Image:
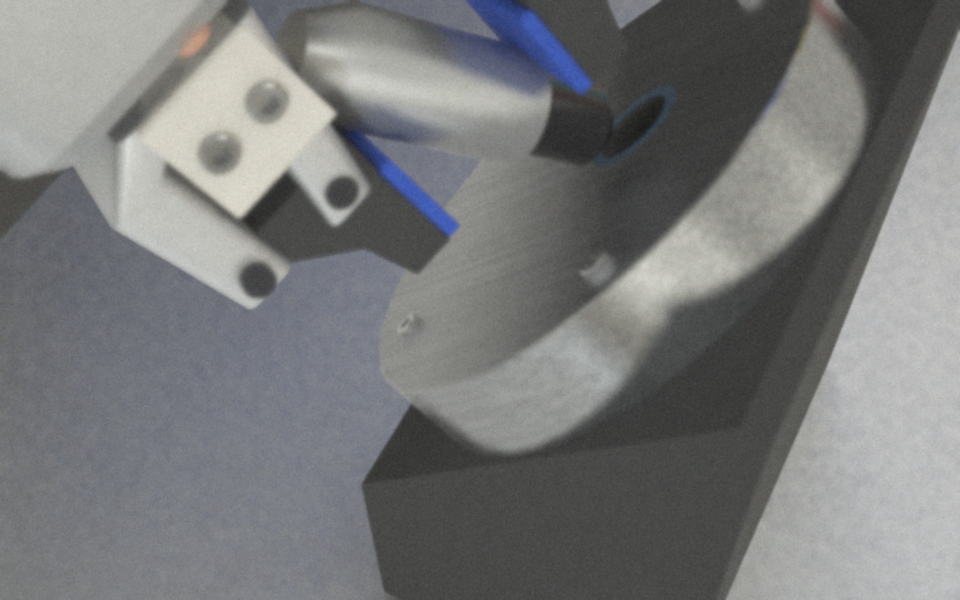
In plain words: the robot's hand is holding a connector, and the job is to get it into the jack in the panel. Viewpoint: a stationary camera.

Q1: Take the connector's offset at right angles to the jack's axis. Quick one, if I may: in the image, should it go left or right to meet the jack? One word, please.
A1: right

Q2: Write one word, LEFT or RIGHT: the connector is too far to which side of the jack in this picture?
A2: LEFT

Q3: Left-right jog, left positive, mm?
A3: -4.1 mm

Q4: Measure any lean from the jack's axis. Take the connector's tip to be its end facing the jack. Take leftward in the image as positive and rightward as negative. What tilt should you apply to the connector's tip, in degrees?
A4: 25°

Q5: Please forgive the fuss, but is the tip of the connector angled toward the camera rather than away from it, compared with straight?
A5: No

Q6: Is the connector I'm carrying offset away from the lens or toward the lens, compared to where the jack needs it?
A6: It's offset toward the lens.

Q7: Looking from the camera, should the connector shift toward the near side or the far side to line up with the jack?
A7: Far side
